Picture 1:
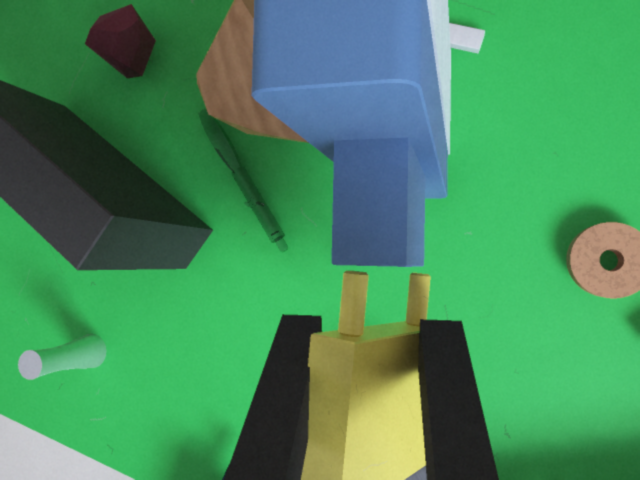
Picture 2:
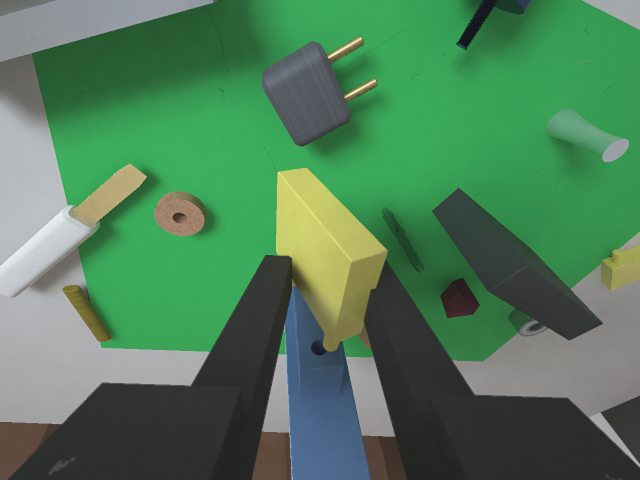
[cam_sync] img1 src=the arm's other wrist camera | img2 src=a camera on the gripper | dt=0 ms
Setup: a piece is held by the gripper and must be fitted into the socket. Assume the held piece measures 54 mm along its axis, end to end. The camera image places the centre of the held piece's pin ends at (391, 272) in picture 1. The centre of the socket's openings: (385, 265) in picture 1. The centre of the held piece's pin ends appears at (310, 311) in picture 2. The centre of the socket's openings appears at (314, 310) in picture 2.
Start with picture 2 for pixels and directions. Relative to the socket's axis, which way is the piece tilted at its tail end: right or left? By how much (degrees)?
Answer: 4° right
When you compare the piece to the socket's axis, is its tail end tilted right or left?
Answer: right
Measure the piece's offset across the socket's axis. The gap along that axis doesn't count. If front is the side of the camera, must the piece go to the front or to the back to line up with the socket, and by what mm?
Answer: To the back, 2 mm.
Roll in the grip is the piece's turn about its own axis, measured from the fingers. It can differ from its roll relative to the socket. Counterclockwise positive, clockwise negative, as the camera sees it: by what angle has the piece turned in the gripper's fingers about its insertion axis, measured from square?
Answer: 29°
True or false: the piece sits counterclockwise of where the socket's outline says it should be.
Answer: True.
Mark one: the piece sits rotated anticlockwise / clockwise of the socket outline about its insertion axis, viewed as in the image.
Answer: anticlockwise
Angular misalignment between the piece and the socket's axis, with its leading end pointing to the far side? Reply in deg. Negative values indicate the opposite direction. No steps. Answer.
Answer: -1
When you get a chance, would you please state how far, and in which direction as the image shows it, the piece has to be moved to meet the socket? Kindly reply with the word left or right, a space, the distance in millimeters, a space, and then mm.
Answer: right 2 mm
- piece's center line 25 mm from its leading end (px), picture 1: (382, 368)
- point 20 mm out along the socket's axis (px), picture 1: (384, 342)
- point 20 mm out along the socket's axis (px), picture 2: (315, 279)
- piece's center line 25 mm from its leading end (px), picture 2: (316, 269)
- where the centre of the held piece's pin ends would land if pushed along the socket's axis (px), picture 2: (310, 313)
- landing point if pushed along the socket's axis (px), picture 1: (391, 266)
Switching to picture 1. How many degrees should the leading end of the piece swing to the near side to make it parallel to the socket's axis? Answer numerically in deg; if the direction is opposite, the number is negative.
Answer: -1
